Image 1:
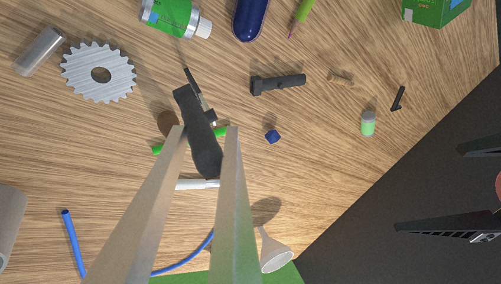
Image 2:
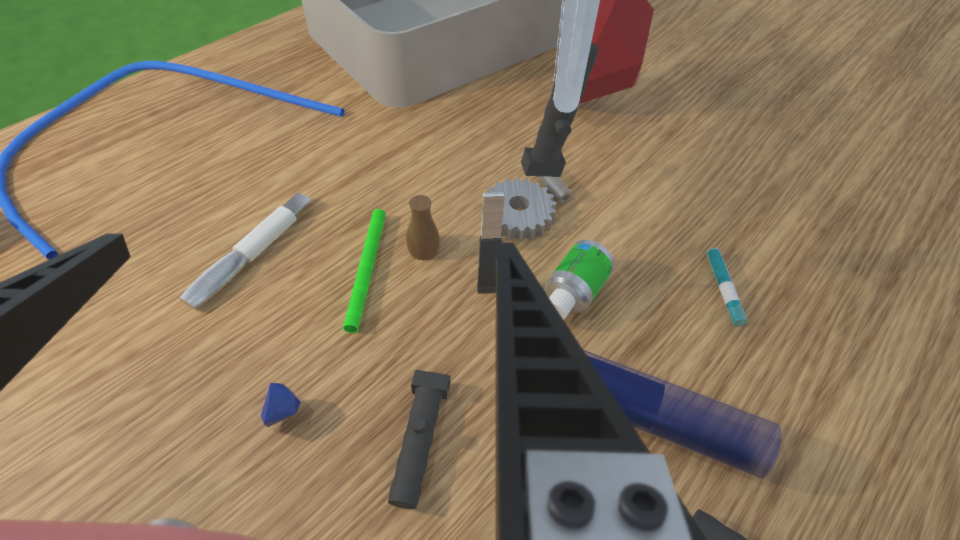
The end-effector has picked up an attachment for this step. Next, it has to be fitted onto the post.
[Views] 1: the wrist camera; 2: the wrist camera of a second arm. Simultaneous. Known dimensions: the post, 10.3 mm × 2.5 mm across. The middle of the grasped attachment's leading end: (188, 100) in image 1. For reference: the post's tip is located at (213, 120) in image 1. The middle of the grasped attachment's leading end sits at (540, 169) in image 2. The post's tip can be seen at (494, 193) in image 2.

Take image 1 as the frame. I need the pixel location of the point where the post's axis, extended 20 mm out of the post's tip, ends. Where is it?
(223, 137)
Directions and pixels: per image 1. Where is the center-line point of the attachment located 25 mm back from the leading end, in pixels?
(194, 118)
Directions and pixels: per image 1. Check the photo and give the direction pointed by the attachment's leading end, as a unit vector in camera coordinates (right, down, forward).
[-0.34, -0.49, 0.80]
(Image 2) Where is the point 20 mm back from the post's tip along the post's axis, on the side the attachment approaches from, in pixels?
(496, 161)
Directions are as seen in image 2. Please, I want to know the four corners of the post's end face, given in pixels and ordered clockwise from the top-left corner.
(484, 193), (503, 192), (503, 193), (484, 194)
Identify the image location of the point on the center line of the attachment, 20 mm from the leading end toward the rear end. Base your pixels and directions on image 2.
(552, 136)
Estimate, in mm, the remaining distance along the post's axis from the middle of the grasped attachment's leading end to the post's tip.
4.9 mm
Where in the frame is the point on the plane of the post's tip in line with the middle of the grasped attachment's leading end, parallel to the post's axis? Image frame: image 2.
(539, 176)
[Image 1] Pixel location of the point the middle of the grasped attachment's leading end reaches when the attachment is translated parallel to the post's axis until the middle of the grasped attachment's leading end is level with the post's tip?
(186, 96)
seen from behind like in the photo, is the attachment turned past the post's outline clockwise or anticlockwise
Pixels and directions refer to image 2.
anticlockwise
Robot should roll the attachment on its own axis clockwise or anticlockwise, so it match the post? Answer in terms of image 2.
clockwise
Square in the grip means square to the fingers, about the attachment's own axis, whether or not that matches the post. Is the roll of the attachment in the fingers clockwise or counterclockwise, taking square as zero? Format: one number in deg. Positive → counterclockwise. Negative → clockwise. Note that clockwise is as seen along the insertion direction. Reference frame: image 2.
20.4
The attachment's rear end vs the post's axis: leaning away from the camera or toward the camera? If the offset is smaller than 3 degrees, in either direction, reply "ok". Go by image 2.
Away
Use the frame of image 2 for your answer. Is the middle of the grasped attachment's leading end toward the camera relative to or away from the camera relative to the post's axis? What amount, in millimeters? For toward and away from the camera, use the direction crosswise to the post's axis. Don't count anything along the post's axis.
Away, 15.3 mm
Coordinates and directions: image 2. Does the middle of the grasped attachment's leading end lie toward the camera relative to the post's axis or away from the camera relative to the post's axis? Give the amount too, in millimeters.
Away, 15.3 mm
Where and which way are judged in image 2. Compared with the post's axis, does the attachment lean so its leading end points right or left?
Left
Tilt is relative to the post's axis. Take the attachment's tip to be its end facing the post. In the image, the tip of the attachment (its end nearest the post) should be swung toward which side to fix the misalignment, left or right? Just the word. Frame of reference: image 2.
right
